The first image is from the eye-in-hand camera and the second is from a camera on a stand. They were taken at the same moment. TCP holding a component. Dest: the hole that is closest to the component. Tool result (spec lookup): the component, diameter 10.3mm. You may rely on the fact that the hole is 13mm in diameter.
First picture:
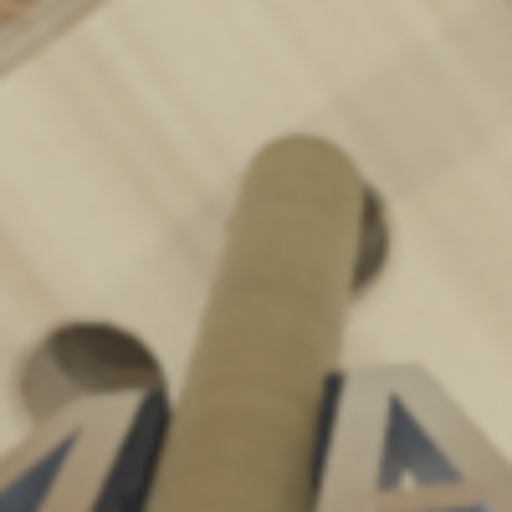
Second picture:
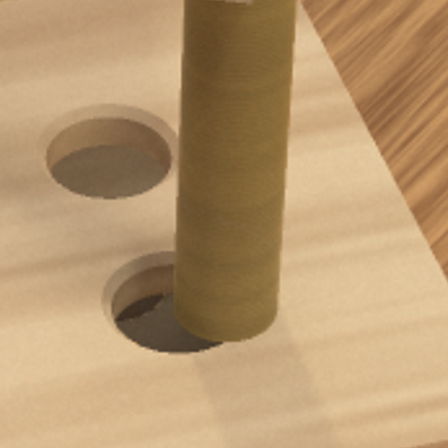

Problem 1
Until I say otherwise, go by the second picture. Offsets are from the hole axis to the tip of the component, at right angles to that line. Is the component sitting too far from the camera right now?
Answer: No
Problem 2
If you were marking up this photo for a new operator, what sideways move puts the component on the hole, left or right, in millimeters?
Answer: Left, 4.8 mm
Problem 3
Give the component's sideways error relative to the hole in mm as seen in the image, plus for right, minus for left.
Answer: +4.8 mm
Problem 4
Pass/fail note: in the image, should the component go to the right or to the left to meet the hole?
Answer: To the left
